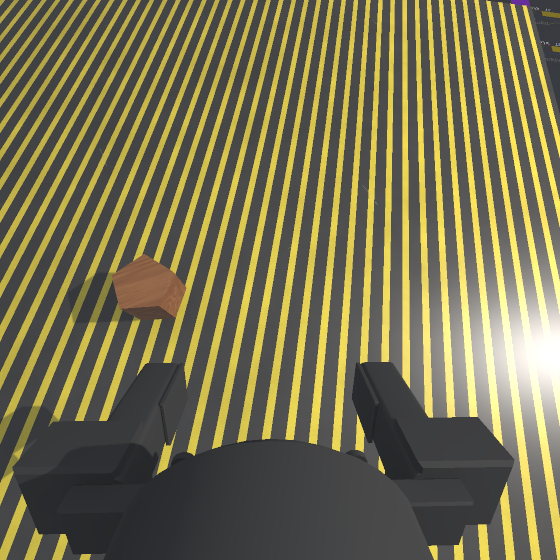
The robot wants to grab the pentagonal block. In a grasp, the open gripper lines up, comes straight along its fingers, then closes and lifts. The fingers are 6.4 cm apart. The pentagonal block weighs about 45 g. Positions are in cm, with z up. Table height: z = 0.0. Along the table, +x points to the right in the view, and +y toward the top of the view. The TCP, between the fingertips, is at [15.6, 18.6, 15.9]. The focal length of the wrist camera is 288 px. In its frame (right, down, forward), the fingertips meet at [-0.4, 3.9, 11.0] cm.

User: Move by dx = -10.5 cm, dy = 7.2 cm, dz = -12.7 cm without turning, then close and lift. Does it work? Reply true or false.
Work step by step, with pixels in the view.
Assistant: Open fingertips: [114, 295] and [188, 296]
Their height above the table: 3.2 cm
Way in: clear.
The fingers overlap it by 1.8 cm from their tips.
Width at the pads: 4.3 cm
Once gripped, the pads press on it about 20° from head-on.
Weight: about 45 g
Center of mass: [151, 290]
The pads can hold that.
Answer: true

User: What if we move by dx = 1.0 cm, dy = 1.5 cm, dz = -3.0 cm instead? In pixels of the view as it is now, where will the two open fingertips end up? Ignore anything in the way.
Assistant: [226, 349] and [353, 349]

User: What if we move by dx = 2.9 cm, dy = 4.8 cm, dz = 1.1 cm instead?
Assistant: [265, 256] and [421, 257]

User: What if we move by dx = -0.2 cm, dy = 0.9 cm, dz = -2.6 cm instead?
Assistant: [200, 362] and [333, 361]

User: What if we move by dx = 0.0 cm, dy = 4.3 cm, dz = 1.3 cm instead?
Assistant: [189, 263] and [352, 264]

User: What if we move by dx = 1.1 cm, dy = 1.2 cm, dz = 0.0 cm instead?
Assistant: [217, 348] and [377, 347]

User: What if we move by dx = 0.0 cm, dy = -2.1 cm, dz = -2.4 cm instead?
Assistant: [195, 434] and [343, 432]

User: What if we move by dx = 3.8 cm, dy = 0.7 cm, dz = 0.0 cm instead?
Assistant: [284, 362] and [445, 361]
